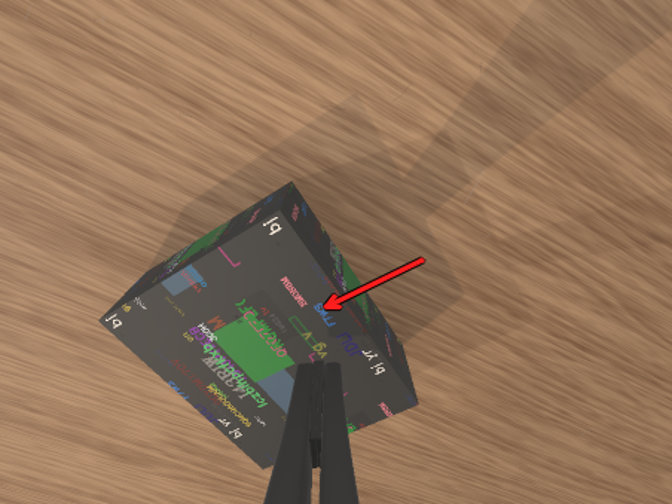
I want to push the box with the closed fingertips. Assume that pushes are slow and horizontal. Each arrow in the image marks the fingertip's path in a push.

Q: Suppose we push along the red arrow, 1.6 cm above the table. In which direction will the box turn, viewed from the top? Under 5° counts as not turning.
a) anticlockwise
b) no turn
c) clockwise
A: b
